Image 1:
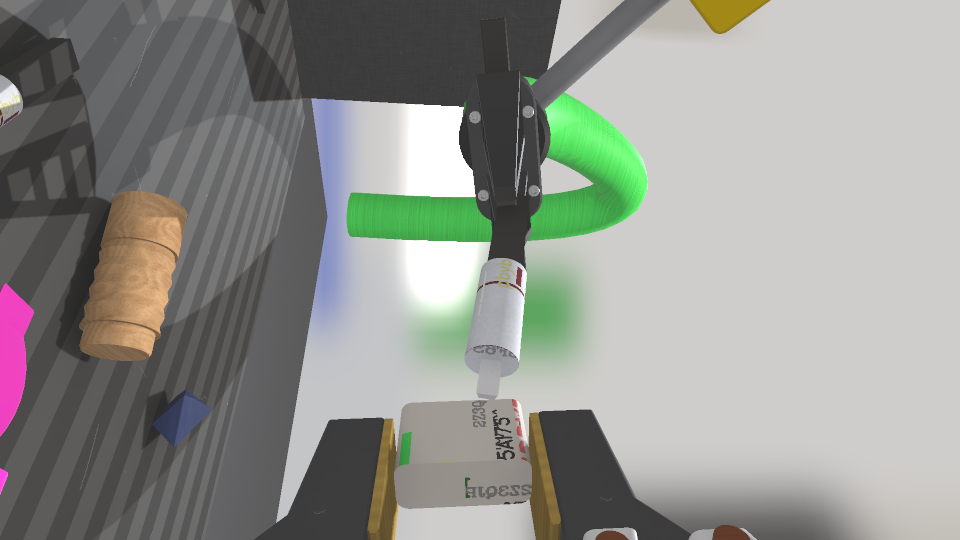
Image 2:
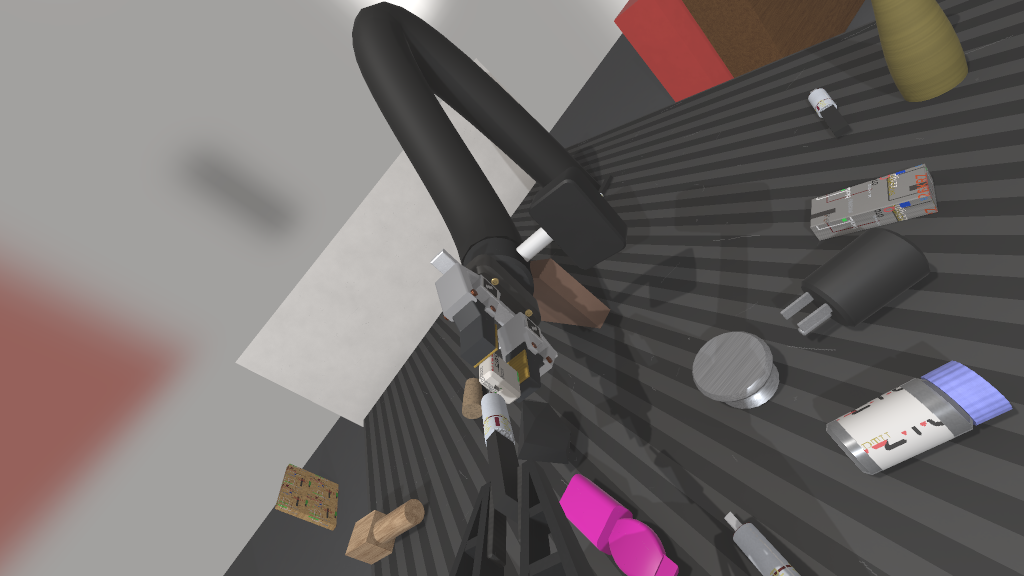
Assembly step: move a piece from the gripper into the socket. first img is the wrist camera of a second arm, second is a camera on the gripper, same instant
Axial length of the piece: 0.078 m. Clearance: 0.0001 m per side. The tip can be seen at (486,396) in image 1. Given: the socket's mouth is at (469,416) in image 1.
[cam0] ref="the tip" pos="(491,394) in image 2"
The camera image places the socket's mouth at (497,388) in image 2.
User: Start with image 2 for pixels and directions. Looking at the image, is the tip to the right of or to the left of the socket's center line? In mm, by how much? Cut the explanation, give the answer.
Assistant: Left, 2.9 mm
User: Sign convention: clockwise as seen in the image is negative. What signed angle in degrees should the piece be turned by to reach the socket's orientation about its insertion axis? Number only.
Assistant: -6
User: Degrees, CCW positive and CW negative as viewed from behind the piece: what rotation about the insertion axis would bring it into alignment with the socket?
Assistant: -6°
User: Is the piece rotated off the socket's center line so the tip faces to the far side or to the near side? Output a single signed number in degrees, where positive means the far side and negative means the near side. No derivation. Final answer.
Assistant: 17
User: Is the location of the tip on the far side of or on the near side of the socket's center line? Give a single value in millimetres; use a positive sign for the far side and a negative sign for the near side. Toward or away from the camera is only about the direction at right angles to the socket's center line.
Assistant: -2.5
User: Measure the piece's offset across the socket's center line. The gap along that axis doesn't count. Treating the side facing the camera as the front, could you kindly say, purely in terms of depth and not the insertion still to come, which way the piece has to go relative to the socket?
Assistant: Toward the back
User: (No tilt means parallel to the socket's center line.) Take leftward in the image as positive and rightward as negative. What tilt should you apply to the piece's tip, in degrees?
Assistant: -4°
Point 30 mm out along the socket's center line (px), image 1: (466,339)
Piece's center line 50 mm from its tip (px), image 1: (506,254)
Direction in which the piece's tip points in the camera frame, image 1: [-0.11, 0.61, -0.78]
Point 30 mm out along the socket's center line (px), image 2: (499,435)
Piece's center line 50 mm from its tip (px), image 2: (502,454)
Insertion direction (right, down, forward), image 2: [-0.06, -0.44, 0.89]
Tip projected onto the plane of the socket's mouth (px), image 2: (491,385)
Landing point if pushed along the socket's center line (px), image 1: (488,417)
